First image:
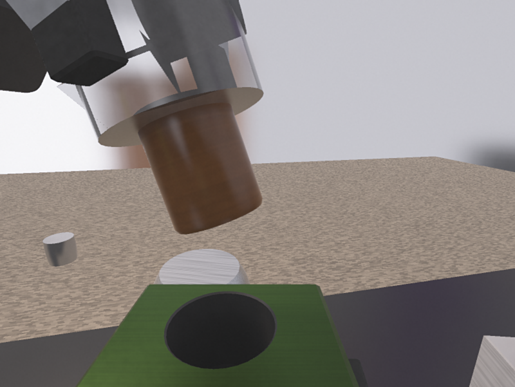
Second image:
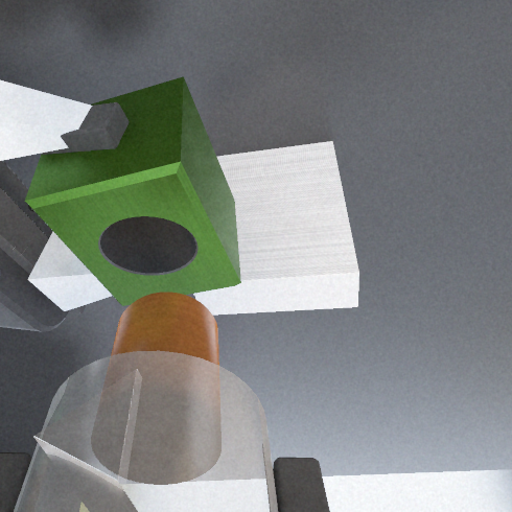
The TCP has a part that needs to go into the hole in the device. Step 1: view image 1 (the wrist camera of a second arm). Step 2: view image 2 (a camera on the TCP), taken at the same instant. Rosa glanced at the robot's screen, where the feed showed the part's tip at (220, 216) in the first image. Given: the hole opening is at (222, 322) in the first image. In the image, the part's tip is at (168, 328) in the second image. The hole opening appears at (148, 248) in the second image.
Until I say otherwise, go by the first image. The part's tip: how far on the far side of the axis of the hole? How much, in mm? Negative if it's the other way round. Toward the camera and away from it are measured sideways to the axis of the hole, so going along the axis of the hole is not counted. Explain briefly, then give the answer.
The first image: tip at (220, 216), hole at (222, 322)
The second image: tip at (168, 328), hole at (148, 248)
Let g be the gap along the axis, d the offset away from the first image's camera, and s the offset to the right in the first image
s ≈ 0.5 mm
In the first image it looks 21.4 mm out along the axis: 0.79 g + 0.61 d = 21.4
In the second image it looks 16.0 mm out along the axis: 0.81 g - 0.33 d + 0.48 s = 16.0
Solving: g = 22.1 mm, d = 6.5 mm
Final answer: 6.5
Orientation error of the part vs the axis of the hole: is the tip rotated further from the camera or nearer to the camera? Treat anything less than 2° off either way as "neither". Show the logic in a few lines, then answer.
If it were straight, the part would be seen about 72° from end-on
It's seen about 81° from end-on
Its tail end leans 81 - 72 = 9° further from the camera, so its tip points nearer to the camera
Final answer: nearer
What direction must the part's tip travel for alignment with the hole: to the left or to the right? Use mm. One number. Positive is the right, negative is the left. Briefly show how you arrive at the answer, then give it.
Tip at (220, 216), hole at (222, 322)
Gap along the axis ≈ 22.1 mm
Pushed straight in, it lands at (223, 304)
Its miss has a component of 2.1 px to the right
Scale that way ≈ 4.42 px/mm
Offset = 2.1 / 4.42 = 0.5 mm
Final answer: -0.5
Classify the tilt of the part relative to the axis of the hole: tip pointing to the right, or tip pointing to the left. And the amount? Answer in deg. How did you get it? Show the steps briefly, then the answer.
Tip at (220, 216)
30 mm back along its center line: (173, 83)
If it were straight, that would be at (216, 72)
The difference has a component of 45.2 px to the left
At about 4.97 px/mm, that's 45.2 / 4.97 = 9.1 mm
Its tail end leans asin(9.1 / 30) = 18° that way, so its tip points to the right
Final answer: 18° right
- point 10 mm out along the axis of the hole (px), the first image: (220, 280)
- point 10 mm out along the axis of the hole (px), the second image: (145, 284)
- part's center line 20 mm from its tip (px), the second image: (159, 417)
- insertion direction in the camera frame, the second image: [-0.01, -0.73, 0.68]
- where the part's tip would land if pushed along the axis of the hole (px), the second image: (172, 242)
